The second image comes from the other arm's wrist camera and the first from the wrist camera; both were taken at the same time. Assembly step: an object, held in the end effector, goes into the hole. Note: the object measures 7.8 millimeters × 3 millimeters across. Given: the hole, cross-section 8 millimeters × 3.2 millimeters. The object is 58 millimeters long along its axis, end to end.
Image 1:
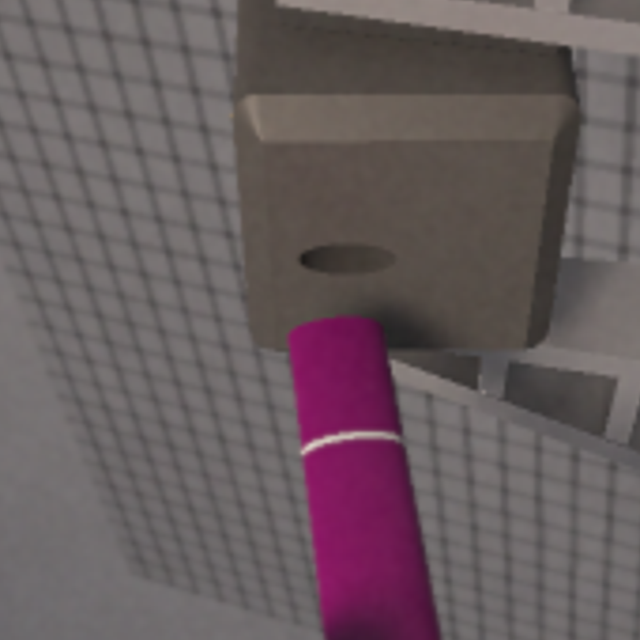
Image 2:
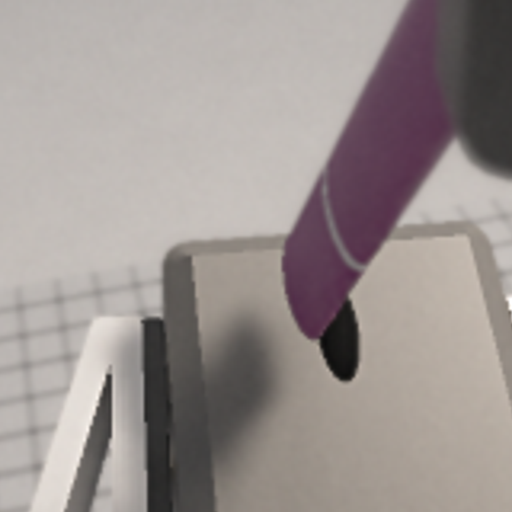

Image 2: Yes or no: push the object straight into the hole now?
No. Swing the object's rear end 7.8° left and 2.6° away from the camera, pivoting on its tip. Roll it 2.0° clockwise, as seen from its rear end. Move the object 2.9 mm right. Then push it straight in.
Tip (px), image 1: [335, 330]
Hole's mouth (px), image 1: [347, 259]
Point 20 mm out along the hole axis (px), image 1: [351, 445]
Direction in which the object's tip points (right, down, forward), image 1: [-0.12, -0.77, 0.62]
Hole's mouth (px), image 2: [336, 327]
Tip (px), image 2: [303, 285]
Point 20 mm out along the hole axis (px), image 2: [368, 197]
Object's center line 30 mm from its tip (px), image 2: [419, 87]
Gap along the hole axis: 5.3 mm
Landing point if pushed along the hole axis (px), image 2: [298, 315]
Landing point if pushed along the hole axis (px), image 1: [335, 285]
